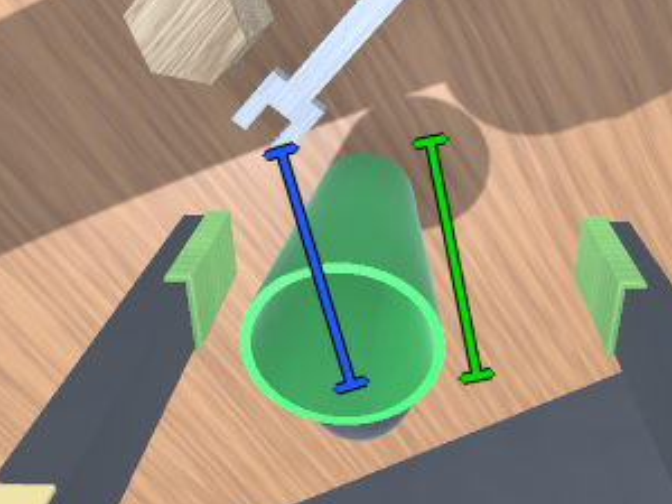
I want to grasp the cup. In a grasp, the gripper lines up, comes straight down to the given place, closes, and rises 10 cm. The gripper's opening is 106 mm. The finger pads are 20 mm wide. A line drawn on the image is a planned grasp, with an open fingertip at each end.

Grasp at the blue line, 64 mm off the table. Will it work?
Yes.
